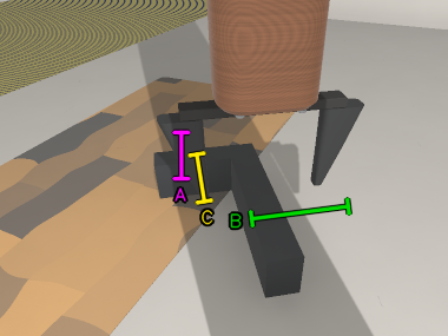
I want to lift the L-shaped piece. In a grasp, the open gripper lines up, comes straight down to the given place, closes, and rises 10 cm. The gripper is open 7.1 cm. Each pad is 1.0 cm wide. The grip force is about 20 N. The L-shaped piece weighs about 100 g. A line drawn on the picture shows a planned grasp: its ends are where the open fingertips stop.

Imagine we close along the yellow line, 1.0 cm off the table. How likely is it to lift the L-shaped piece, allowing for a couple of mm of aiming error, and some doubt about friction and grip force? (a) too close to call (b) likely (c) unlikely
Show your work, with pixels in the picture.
Open fingertips: (196, 154) and (204, 201)
Way in: clear.
The fingers overlap it by 1.8 cm from their tips.
Width at the pads: 2.0 cm
Once gripped, the pads press on it head-on.
Weight: about 100 g
Center of mass: (236, 196), 4.6 cm horizontally from the middle of where it's gripped
The pads can hold that.
Answer: b
